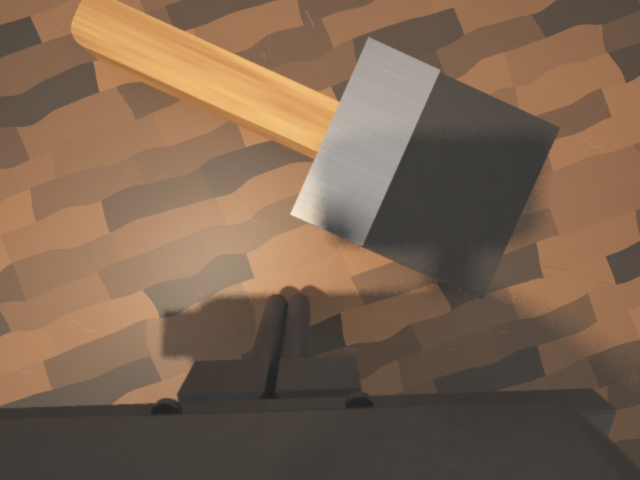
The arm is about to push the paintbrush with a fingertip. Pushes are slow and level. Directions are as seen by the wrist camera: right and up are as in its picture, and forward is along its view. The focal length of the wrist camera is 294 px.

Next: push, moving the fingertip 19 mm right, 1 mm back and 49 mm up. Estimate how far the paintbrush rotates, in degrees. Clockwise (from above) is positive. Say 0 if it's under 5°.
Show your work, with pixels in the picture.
The push goes from [289, 312] to [341, 173].
In the picture, it goes mostly up.
The center of mass is at [352, 144].
The push's line passes through the center of mass.
Pushing up, through the center of mass, slides it with almost no turn.
Answer: 0
